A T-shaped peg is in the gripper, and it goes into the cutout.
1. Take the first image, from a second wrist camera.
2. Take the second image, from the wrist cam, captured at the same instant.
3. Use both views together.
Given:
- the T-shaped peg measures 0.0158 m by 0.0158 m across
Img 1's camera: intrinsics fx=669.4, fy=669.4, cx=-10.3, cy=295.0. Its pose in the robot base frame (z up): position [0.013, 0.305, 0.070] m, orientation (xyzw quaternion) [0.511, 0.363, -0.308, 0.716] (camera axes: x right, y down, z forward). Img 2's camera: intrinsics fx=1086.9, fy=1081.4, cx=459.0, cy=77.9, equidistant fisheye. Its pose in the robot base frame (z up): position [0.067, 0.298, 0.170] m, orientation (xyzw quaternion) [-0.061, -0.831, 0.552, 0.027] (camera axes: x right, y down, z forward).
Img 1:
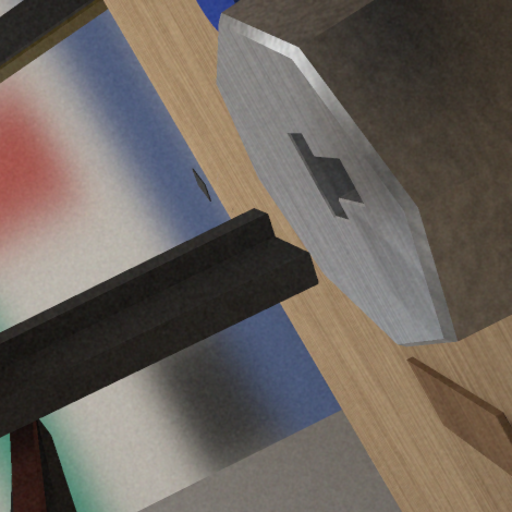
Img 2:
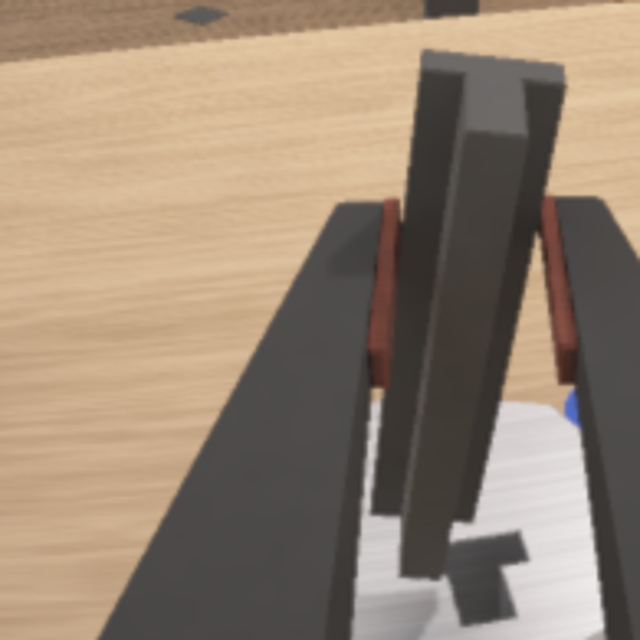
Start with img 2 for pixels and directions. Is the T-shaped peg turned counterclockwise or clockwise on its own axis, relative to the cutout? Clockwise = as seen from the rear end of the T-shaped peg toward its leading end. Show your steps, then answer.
Across its leading end, its midline runs from [368, 533] to [473, 541]
Matched to the cutout, that would run from [368, 541] to [472, 533]
So it's rolled about 11° clockwise
So: clockwise
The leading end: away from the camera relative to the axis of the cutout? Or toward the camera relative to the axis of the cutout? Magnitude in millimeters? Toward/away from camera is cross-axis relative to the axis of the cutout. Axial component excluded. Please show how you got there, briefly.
Img 2: leading end at [420, 537], cutout at [477, 579]
Img 1: leading end at [289, 254], cutout at [330, 179]
Let g be the gap along the axis, d the offset away from img 2's camera, and s the offset to the right in img 2
s ≈ -8.3 mm
In img 2 it looks 6.5 mm out along the axis: 0.65 g + 0.76 d + 0.03 s = 6.5
In img 1 it looks 11.9 mm out along the axis: 0.96 g + 0.24 d - 0.1 s = 11.9
Solving: g = 11.8 mm, d = -1.2 mm
So: 1.2 mm toward
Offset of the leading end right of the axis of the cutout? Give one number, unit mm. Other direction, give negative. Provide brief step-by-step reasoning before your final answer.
Leading end at [420, 537], cutout at [477, 579]
Gap along the axis ≈ 11.8 mm
Pushed straight in, it lands at [424, 587]
Its miss has a component of 53.0 px left
Scale that way ≈ 6.42 px/mm
Offset = 53.0 / 6.42 = 8.3 mm
So: -8.3
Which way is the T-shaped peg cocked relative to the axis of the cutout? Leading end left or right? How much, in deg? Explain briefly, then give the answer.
Leading end at [420, 537]
50 mm back along its center line: [461, 296]
If it were straight, that would be at [403, 261]
The difference has a component of 56.8 px right
At about 8.31 px/mm, that's 56.8 / 8.31 = 6.8 mm
Its rear end leans asin(6.8 / 50) = 8° that way, so its leading end points left
So: 8° left
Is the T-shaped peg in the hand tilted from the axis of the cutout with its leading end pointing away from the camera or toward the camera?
away
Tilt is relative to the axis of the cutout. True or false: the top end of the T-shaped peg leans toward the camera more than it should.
True
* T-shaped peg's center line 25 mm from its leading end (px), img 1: [163, 316]
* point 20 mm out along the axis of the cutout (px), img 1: [225, 240]
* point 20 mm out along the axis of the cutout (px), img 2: [475, 492]
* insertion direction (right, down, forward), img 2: [0.02, 0.92, 0.39]
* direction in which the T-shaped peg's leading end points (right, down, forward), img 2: [-0.12, 0.86, 0.50]
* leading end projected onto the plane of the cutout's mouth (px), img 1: [352, 219]
